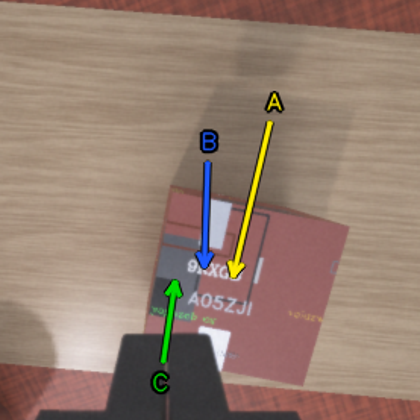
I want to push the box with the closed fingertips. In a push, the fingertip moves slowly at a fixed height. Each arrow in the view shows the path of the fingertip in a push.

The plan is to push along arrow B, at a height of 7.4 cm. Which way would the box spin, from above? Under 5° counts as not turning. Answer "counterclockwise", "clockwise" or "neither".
counterclockwise
